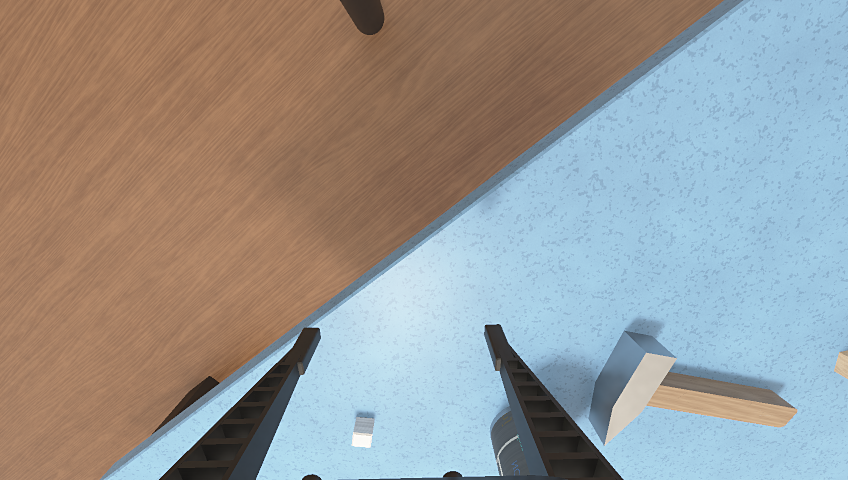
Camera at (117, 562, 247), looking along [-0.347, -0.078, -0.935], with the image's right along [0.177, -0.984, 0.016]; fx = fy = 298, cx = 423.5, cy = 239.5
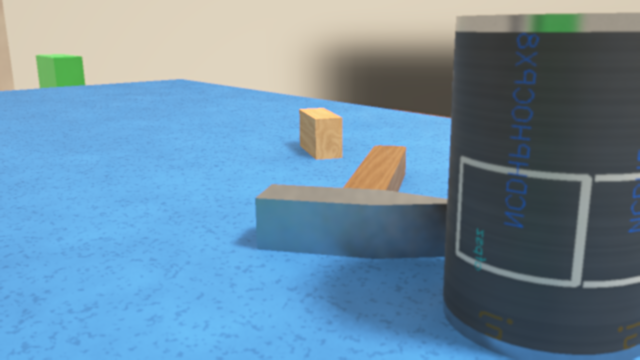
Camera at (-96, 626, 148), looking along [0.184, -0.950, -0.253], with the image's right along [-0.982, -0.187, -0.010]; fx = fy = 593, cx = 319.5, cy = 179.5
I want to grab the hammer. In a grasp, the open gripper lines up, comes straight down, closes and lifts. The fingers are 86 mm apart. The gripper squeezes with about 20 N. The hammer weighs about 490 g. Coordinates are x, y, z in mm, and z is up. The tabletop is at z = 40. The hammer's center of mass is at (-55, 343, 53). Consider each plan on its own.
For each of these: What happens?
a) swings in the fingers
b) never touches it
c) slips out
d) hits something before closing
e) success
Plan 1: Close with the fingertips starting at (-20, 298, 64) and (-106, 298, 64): b
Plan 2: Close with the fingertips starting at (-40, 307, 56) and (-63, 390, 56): e
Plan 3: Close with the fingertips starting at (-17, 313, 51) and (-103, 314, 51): e
